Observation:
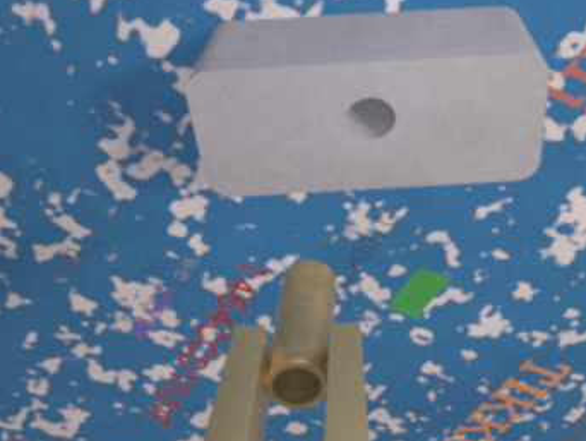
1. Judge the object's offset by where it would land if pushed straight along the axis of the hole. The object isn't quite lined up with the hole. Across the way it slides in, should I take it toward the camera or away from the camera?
toward

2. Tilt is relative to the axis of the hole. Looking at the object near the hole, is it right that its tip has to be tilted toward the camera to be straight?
Yes

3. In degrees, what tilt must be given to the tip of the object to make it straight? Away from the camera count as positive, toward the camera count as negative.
-8.8°

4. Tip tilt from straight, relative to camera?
8.8° away from the camera.

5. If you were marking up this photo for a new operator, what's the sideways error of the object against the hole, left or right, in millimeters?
Left, 12.1 mm

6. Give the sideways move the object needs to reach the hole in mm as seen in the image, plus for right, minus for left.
+12.1 mm
